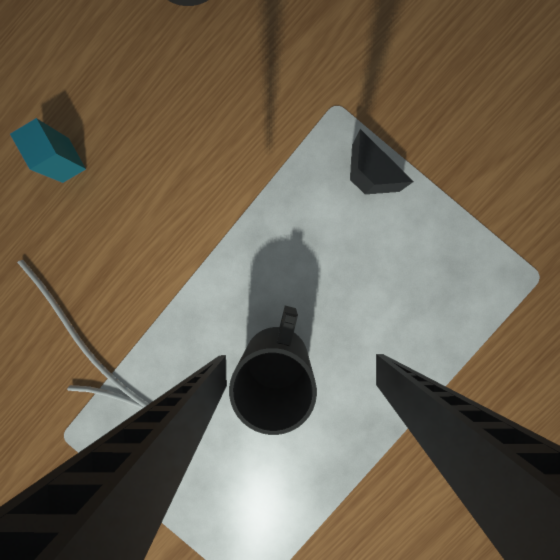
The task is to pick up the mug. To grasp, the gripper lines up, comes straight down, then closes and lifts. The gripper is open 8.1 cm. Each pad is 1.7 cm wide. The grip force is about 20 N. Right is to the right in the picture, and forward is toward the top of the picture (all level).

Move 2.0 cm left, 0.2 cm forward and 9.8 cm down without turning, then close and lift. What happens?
It's held firmly, and lifts cleanly.

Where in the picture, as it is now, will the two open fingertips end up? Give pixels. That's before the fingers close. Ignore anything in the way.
(231, 326) and (316, 325)

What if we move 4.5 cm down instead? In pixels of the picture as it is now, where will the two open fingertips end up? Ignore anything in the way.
(241, 345) and (352, 344)

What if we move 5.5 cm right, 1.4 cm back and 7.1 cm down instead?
(312, 352) and (410, 351)
